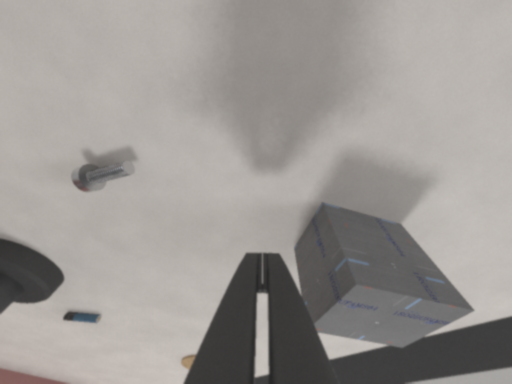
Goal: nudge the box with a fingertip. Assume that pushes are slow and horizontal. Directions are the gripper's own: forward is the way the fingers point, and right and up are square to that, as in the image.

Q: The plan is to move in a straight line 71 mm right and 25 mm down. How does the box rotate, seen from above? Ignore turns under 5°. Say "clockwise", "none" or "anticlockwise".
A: clockwise

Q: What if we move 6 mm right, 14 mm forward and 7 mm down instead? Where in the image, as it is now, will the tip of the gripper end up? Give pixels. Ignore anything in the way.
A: (271, 244)
